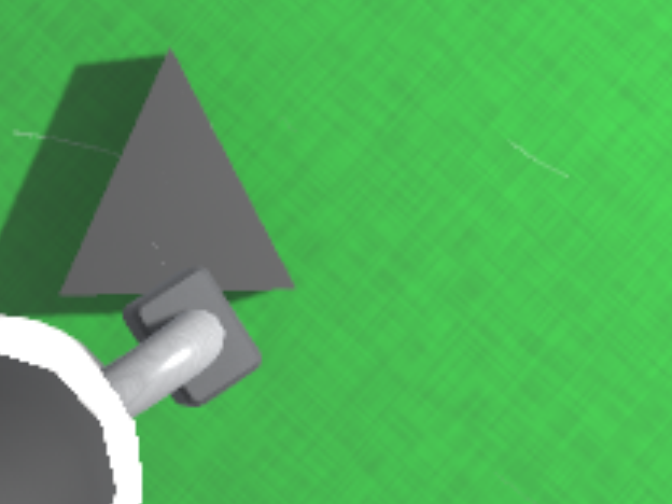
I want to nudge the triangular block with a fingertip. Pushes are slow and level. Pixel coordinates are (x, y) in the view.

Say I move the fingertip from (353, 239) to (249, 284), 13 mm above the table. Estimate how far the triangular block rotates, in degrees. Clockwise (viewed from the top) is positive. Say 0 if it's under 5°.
24

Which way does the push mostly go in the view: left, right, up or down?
left
